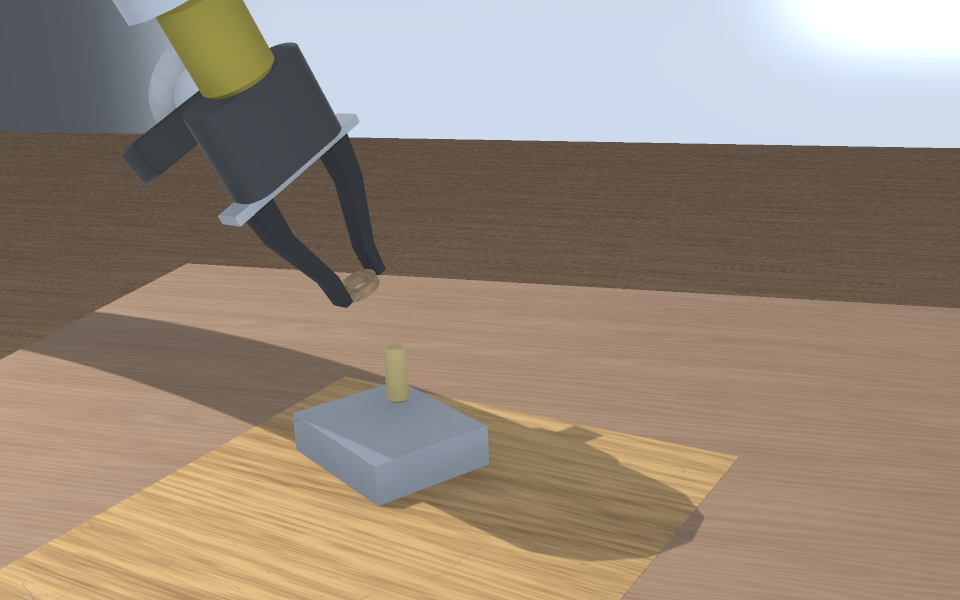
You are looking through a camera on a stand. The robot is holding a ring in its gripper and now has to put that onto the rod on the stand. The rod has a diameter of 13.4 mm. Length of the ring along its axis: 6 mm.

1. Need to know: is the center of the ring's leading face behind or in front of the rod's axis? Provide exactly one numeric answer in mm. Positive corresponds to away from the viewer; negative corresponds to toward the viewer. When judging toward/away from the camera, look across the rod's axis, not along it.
6

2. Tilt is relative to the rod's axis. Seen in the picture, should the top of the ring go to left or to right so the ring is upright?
right

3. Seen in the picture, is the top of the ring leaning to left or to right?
left

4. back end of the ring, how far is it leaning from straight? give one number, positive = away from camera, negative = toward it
-14°
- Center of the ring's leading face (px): [361, 289]
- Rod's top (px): [394, 346]
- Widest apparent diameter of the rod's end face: 17 px
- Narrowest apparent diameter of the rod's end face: 6 px
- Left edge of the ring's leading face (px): [343, 297]
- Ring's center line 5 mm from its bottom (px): [358, 283]
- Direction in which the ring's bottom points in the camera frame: [0.38, 0.76, 0.53]
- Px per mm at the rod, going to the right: 1.7
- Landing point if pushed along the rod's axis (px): [366, 345]
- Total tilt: 26 degrees
